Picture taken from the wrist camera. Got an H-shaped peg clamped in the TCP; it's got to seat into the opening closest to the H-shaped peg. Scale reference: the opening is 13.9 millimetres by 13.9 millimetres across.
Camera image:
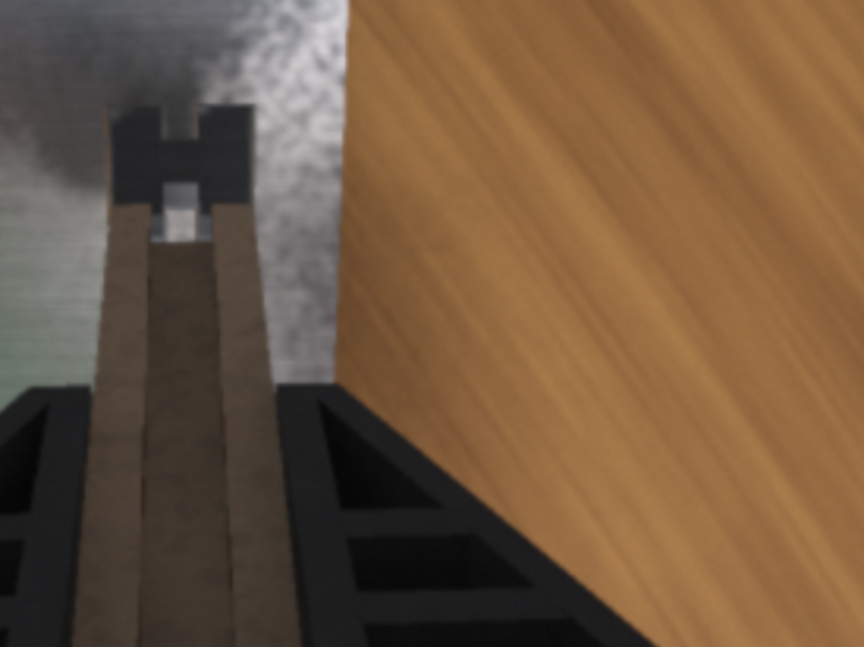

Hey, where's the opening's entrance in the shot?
(180, 174)

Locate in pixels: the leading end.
(182, 266)

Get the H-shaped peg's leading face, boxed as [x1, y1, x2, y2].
[115, 206, 247, 324]

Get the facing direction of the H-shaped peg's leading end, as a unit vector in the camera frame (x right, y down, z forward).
[-0.01, -0.51, 0.86]

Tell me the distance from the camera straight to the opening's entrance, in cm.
15.3 cm

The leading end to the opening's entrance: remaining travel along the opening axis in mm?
19.3 mm

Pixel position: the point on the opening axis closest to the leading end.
(181, 258)

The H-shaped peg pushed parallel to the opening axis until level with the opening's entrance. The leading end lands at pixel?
(181, 181)

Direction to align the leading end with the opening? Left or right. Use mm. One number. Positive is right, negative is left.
-0.1

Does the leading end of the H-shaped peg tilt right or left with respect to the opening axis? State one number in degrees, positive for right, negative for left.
0

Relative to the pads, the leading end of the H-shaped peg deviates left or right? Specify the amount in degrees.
0°

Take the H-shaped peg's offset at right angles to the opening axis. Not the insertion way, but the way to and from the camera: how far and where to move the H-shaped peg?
0.8 mm closer to the camera

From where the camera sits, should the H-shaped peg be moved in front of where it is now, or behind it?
in front

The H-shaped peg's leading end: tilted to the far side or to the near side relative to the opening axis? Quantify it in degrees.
0°

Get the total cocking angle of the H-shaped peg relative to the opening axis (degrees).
0°
